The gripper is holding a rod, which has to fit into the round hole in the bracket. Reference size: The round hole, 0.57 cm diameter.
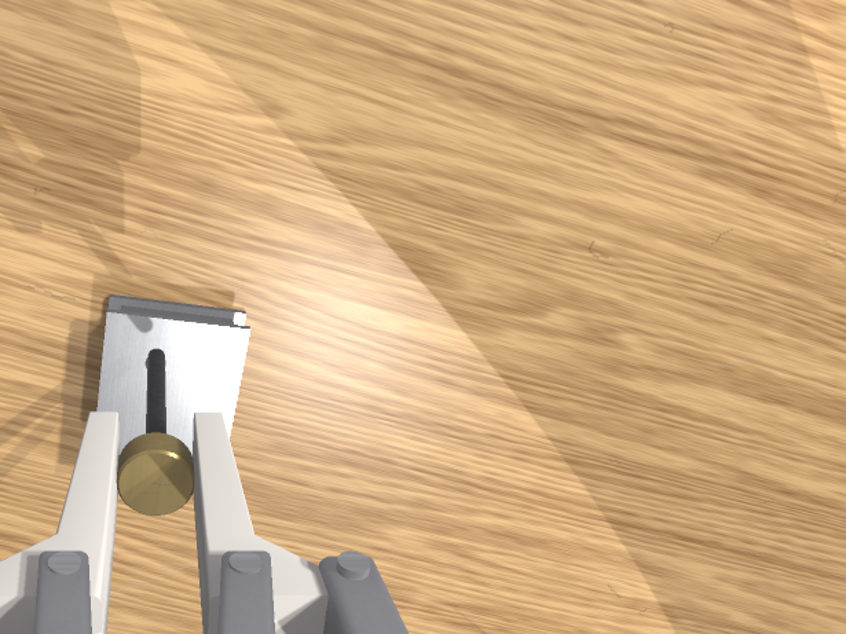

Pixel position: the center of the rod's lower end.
[156, 356]

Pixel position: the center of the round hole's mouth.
[155, 363]

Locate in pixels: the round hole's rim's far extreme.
[155, 373]

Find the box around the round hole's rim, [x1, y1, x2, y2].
[145, 354, 165, 373]

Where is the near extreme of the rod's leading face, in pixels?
[156, 348]

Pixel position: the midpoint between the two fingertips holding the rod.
[156, 445]

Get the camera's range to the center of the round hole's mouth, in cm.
21.3 cm

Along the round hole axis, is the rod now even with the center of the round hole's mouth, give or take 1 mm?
no

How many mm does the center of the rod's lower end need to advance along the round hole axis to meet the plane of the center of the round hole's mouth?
10.7 mm

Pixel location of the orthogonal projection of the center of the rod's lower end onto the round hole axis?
[155, 380]

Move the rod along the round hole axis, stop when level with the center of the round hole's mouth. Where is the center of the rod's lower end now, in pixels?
[156, 340]

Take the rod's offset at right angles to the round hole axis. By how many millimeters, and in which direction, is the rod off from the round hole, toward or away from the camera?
6.9 mm toward the camera
